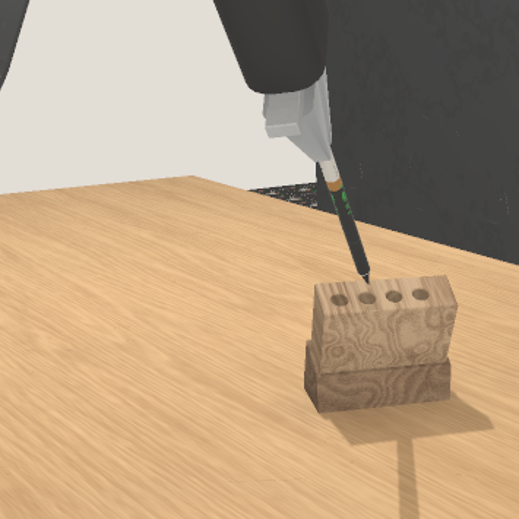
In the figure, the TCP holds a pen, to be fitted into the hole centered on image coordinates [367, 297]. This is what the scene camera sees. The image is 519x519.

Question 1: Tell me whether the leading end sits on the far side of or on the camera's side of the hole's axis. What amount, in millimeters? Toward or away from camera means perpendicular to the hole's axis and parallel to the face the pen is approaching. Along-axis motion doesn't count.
9.2 mm to the far side

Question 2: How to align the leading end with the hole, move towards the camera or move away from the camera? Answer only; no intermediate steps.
Towards

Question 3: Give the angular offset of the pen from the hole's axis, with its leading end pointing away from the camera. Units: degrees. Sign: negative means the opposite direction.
11

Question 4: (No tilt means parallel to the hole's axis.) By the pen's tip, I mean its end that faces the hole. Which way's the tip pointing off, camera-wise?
Away from the camera.

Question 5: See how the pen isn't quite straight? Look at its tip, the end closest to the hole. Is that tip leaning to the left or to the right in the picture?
Right

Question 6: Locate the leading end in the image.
(368, 284)

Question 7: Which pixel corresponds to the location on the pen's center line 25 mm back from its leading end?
(358, 253)

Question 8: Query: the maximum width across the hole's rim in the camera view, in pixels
17

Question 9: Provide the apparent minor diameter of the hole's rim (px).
11

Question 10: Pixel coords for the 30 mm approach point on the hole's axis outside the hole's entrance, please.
(372, 253)

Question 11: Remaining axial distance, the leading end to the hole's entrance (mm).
1.2 mm

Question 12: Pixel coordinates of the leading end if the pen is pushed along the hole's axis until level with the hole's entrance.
(368, 286)

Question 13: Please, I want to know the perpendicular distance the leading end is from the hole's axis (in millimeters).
9.2
